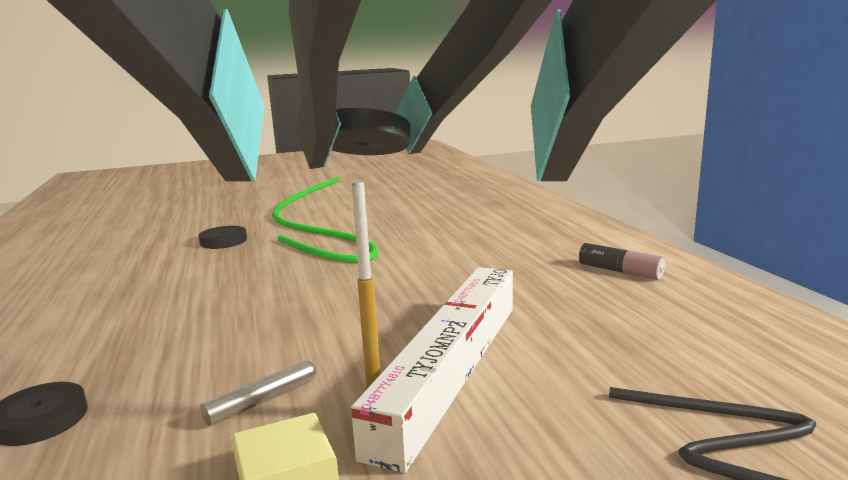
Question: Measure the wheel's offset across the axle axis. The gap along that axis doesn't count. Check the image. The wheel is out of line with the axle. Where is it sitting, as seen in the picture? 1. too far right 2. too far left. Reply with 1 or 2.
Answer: 1
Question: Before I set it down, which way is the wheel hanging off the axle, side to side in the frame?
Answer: Right
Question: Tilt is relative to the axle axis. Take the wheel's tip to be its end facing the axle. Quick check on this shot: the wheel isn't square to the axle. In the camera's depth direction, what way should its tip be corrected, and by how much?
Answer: Away from the camera, 24°
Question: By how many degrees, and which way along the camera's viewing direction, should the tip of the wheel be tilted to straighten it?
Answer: 24° away from the camera
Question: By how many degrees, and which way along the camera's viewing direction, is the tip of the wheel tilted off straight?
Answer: 24° toward the camera
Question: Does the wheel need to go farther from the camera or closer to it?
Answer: Closer to the camera, by 18 mm.
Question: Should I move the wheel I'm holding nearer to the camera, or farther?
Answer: I should move it nearer.
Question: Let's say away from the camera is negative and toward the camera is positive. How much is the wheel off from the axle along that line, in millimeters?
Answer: -18 mm
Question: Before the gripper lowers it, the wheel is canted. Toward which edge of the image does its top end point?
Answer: Right
